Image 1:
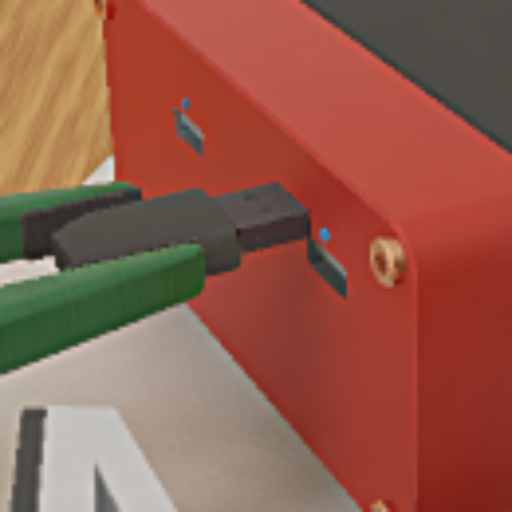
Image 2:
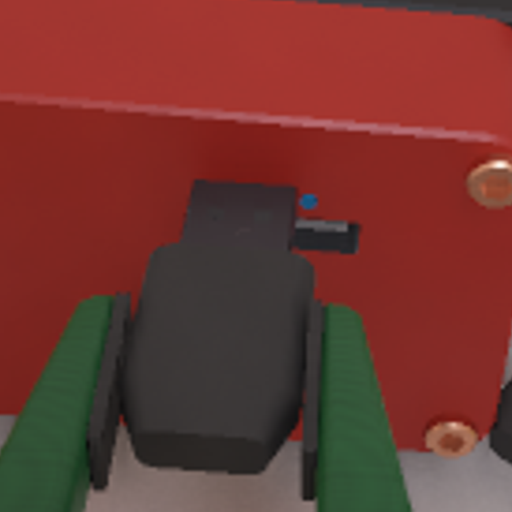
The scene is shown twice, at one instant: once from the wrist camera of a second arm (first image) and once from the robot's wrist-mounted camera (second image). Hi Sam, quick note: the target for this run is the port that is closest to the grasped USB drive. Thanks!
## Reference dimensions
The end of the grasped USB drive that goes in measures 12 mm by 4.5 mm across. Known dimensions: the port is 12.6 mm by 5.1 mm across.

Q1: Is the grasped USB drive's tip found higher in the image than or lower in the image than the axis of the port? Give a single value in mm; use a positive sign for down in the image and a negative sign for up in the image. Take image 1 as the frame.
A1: -9.4
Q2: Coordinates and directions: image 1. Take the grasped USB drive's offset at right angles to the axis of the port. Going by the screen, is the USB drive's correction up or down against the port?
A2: The correction is down on the screen.
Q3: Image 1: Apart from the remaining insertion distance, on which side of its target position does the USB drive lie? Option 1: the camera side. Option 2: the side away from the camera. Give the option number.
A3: 2
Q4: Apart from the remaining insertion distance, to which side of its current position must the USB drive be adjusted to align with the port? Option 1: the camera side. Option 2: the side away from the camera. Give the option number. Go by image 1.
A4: 1
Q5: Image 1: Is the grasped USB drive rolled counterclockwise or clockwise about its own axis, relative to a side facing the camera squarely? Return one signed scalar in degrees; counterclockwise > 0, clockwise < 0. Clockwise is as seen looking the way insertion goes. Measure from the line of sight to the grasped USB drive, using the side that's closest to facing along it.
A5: -27
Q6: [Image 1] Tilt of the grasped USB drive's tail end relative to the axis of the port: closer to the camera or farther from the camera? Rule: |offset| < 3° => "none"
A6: none
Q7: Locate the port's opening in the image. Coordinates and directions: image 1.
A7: (326,266)
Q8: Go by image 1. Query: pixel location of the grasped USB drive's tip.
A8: (294,208)
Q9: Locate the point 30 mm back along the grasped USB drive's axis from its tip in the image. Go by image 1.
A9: (103,255)
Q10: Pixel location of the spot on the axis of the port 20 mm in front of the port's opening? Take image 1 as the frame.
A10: (201,298)
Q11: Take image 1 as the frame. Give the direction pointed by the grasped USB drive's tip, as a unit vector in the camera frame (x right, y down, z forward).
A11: [0.94, -0.23, 0.26]
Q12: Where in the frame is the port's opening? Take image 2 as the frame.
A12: (305,234)
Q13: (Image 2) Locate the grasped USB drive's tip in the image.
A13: (245,196)
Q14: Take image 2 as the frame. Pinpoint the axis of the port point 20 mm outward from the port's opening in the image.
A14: (294,363)
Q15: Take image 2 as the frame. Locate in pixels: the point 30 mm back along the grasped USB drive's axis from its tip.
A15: (209,402)
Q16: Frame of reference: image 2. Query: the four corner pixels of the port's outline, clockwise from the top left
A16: (253,213), (360,222), (357,254), (252,245)
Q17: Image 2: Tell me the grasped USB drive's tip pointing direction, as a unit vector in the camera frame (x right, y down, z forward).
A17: [0.09, -0.57, 0.82]
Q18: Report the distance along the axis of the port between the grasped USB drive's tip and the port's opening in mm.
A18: 1.6 mm
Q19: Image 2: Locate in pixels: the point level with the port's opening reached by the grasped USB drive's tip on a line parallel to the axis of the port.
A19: (246,186)
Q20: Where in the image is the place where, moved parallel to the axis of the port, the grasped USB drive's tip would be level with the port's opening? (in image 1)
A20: (304,206)
